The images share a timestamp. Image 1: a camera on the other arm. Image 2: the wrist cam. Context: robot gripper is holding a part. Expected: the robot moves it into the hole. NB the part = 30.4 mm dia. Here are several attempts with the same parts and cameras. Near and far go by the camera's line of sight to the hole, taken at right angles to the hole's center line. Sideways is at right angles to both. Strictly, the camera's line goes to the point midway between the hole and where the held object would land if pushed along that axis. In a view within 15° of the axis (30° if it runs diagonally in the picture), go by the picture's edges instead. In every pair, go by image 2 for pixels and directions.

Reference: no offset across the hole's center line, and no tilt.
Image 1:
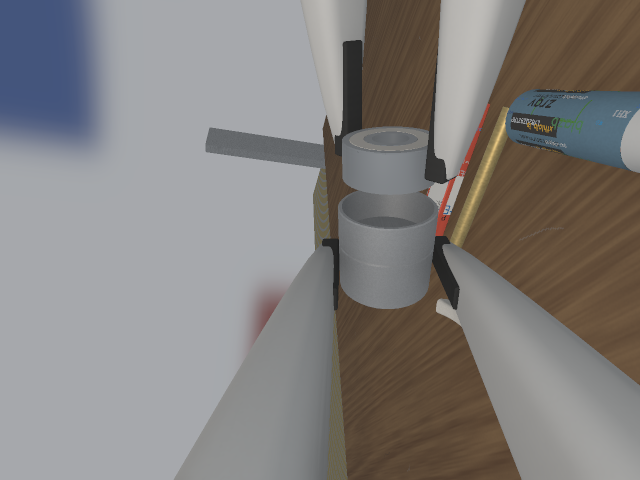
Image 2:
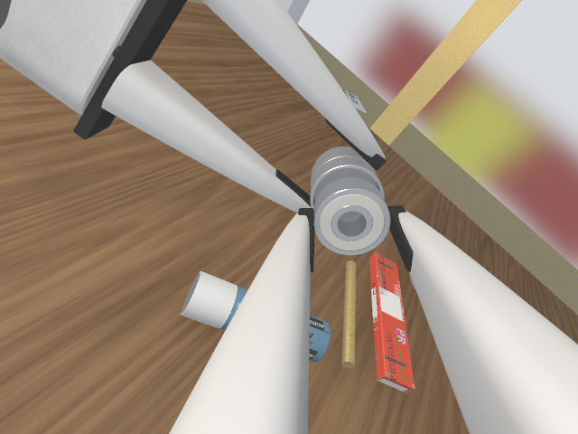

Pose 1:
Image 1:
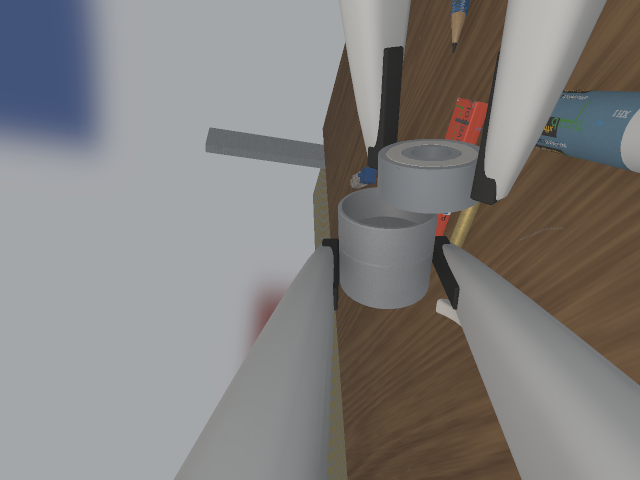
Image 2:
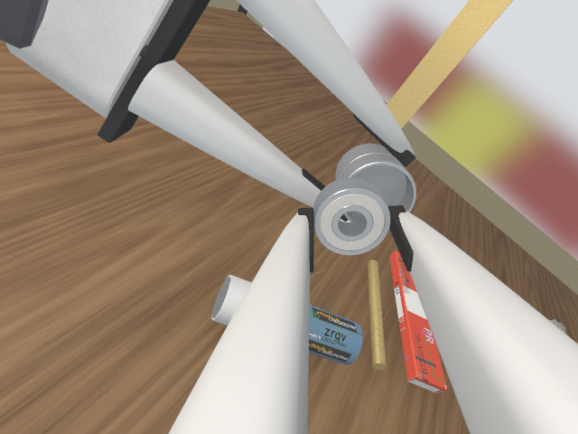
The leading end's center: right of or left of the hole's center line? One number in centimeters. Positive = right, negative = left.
-1.39
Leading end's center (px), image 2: (348, 210)

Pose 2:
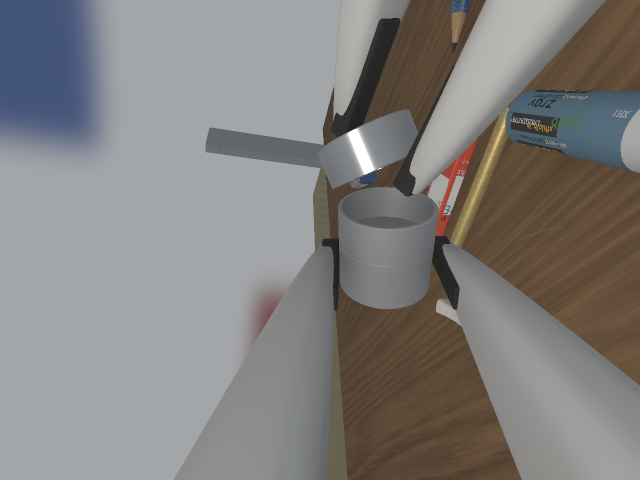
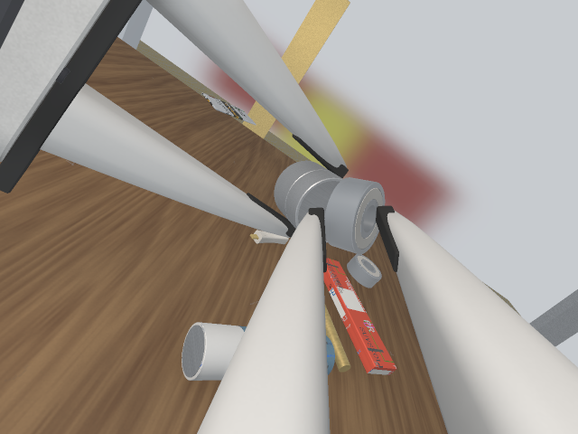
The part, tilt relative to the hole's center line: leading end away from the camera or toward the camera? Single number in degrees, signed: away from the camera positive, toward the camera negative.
-23
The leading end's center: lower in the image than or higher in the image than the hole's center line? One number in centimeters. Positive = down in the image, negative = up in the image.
-0.41
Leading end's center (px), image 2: (343, 212)

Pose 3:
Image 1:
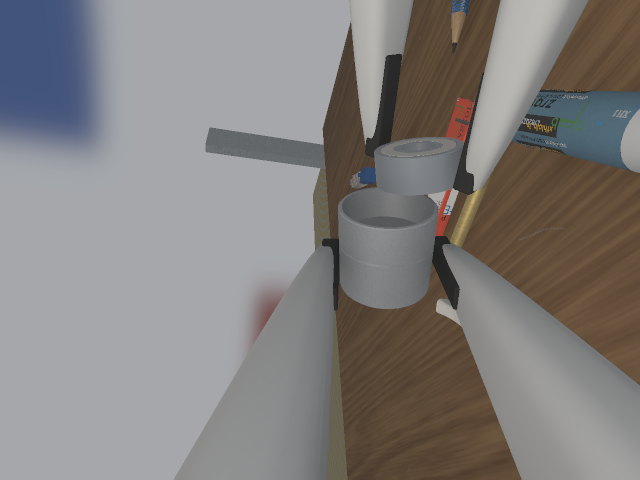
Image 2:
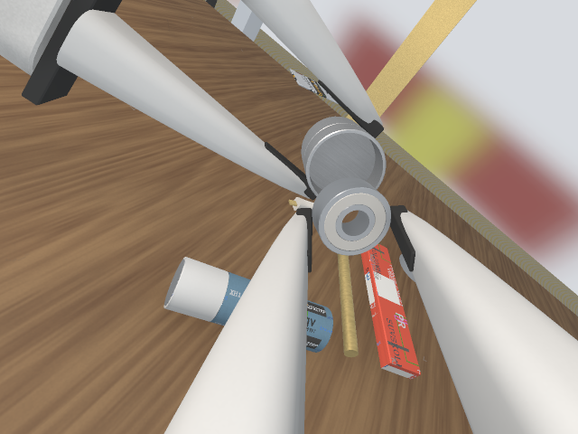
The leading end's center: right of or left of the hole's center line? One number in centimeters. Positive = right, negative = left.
-0.78
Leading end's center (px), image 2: (346, 210)
